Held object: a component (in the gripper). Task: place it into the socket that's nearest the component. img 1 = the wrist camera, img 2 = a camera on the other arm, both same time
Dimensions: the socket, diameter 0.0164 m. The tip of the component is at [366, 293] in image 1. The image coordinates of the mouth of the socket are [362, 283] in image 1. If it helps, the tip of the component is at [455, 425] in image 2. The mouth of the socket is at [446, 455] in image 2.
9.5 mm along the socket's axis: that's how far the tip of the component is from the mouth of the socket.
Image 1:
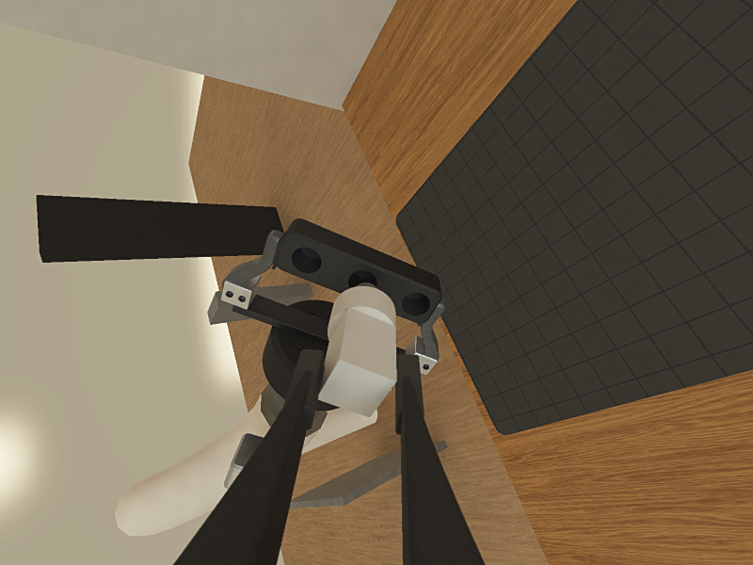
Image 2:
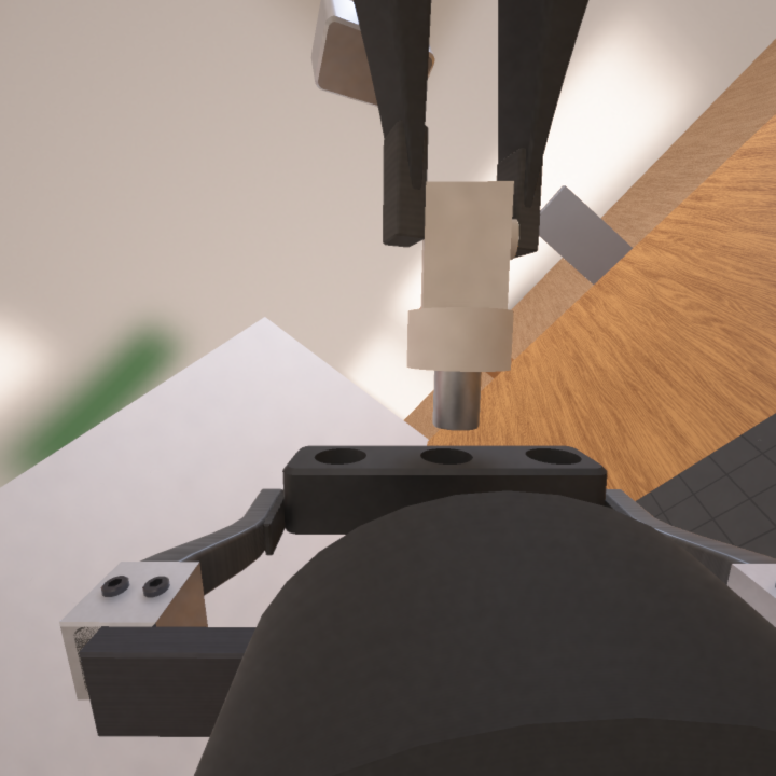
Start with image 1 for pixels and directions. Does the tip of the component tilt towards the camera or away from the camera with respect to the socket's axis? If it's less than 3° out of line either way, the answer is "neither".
neither

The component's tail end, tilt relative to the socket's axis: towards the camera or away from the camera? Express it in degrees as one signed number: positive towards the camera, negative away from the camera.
1

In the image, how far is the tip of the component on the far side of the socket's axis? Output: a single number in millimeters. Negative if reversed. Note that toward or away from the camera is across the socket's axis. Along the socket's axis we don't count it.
0.2

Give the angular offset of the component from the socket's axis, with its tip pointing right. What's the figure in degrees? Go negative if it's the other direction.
-1

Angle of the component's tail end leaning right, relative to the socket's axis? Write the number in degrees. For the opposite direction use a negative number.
1
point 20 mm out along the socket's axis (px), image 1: [359, 303]
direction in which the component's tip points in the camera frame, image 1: [0.03, -0.52, 0.85]
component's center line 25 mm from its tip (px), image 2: [458, 345]
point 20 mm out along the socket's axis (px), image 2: [447, 393]
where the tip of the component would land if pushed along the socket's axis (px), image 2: [455, 455]
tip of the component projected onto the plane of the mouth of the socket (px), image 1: [367, 284]
